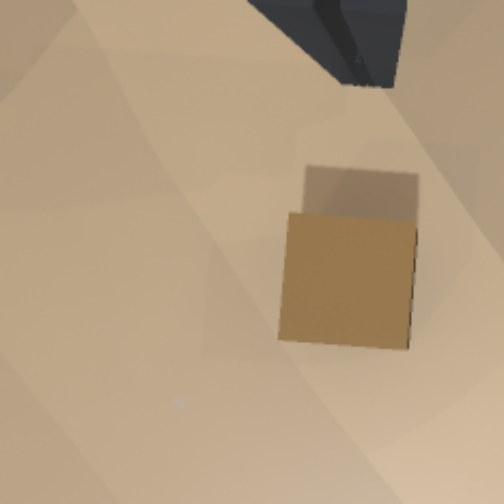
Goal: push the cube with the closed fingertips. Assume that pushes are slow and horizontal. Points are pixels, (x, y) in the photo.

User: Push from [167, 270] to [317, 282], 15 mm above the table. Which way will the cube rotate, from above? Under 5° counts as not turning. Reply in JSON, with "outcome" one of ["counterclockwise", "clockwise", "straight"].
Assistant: {"outcome": "straight"}
